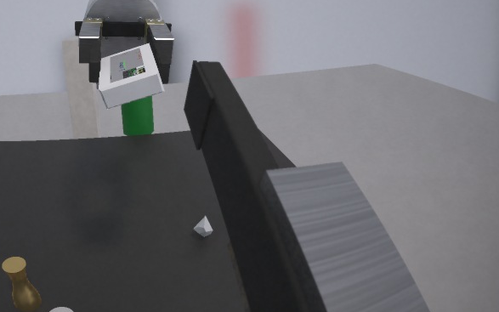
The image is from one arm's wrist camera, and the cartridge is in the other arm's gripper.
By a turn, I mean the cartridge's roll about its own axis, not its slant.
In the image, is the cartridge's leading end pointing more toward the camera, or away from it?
toward
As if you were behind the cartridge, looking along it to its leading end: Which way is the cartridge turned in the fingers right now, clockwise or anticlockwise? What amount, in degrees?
clockwise, 20.3°
